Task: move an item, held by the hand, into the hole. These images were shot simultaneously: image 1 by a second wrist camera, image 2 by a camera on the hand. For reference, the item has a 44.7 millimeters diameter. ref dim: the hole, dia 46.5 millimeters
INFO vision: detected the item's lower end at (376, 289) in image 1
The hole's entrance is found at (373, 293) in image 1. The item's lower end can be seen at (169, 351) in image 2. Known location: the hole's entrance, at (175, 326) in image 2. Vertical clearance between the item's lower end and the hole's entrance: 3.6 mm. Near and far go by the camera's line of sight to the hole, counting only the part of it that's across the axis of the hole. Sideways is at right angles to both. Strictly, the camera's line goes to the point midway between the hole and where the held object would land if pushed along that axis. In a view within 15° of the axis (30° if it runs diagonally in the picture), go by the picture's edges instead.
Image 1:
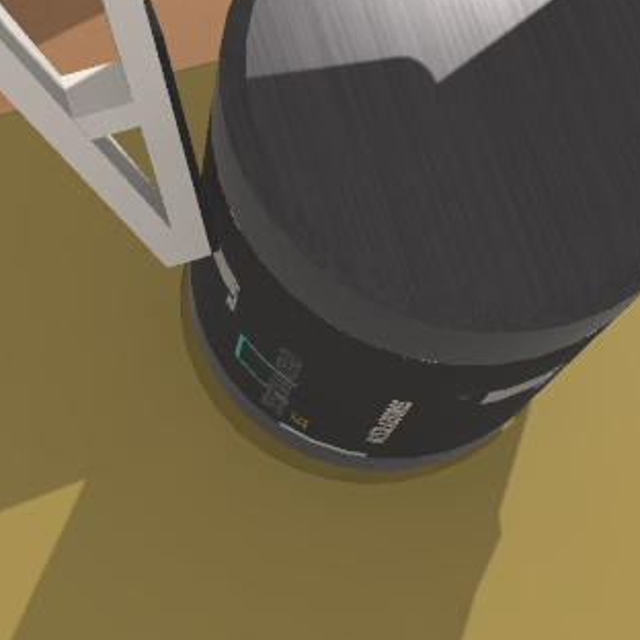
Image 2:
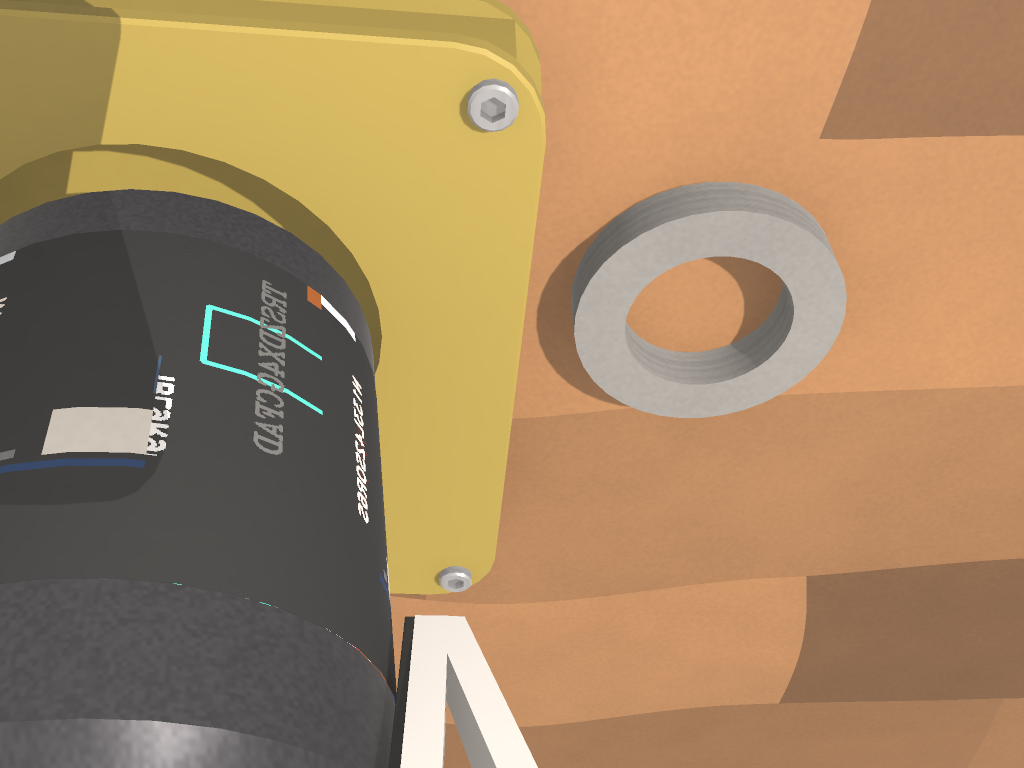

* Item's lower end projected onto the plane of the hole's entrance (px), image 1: (375, 297)

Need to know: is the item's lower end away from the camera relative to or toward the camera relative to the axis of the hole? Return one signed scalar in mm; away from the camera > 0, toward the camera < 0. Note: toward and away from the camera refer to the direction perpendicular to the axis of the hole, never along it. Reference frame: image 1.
-1
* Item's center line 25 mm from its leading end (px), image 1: (415, 213)
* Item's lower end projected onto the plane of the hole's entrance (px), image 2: (176, 330)
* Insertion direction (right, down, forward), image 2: [-0.02, -0.69, 0.72]
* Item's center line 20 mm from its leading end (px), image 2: (148, 490)
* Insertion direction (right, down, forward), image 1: [-0.13, 0.35, 0.93]

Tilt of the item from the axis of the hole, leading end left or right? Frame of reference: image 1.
Left

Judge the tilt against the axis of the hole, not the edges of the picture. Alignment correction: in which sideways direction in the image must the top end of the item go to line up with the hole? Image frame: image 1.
Left

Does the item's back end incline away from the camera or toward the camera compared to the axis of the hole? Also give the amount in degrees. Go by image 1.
3.3 degrees away

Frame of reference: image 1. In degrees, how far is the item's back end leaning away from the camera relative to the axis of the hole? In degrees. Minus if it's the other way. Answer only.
3.3
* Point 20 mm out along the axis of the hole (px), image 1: (380, 242)
